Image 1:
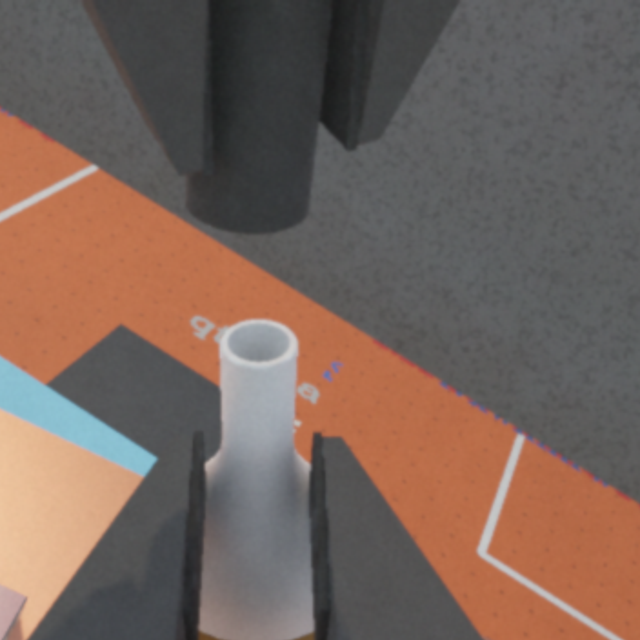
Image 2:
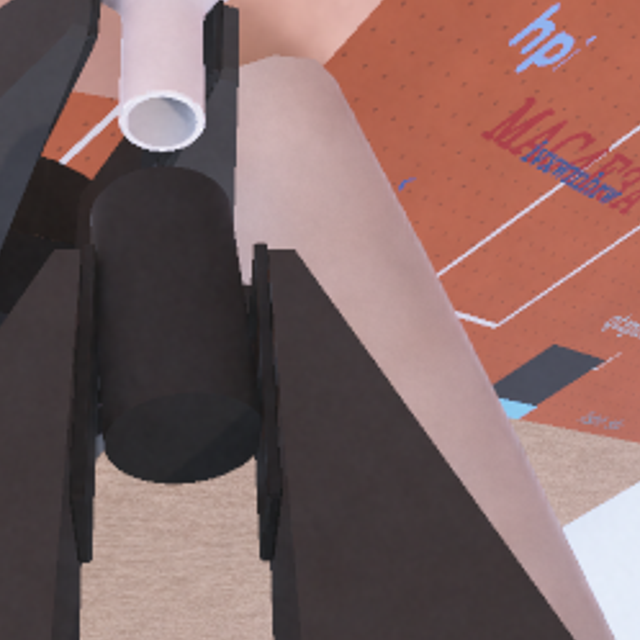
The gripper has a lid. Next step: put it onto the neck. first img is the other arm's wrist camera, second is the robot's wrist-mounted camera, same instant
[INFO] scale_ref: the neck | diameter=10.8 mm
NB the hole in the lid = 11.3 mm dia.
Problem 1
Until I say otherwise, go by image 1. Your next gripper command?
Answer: Tilt the lid's rear end 4° left and 4° towards the camera, pivoting on its leading end. Shift the lid 1.6 mm right and 4.0 mm towards the camera. Then slide it straight on.
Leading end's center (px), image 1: (247, 206)
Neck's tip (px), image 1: (258, 342)
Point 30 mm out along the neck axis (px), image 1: (260, 140)
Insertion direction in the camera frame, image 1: [0.00, 0.73, 0.68]
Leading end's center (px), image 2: (160, 214)
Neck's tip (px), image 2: (161, 122)
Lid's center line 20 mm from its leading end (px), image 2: (175, 354)
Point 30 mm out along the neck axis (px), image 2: (161, 314)
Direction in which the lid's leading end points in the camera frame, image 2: [-0.09, -0.75, 0.65]
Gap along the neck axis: 19.0 mm
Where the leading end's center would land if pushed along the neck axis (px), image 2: (161, 97)
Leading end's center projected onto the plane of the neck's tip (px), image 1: (247, 324)
